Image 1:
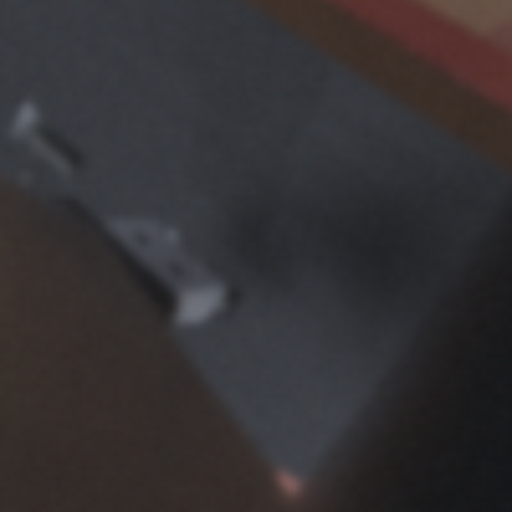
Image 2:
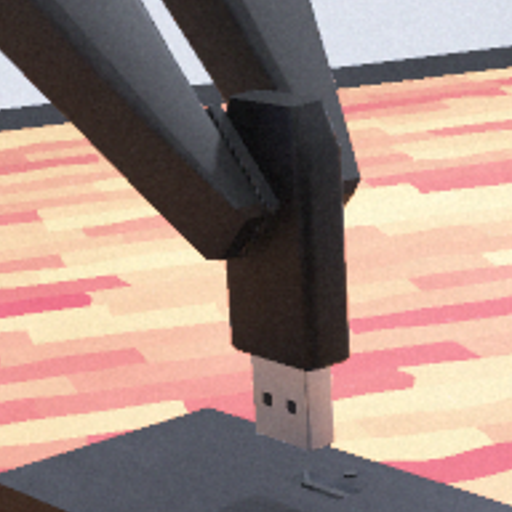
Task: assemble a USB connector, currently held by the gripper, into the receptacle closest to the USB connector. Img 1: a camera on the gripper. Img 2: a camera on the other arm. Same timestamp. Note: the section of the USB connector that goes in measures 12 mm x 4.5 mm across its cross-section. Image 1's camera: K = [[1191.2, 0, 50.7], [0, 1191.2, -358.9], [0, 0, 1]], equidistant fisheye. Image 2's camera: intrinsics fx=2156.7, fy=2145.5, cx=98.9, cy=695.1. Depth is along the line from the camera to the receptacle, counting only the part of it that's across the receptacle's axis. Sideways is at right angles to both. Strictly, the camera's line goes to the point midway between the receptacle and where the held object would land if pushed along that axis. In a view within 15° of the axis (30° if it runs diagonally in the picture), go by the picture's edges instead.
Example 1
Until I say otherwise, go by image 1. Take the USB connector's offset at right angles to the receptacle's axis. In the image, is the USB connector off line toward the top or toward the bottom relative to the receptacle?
Toward the top

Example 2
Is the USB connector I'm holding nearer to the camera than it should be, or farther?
It's nearer than it should be.

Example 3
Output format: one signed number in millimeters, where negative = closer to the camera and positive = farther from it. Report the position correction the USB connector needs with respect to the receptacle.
3.2
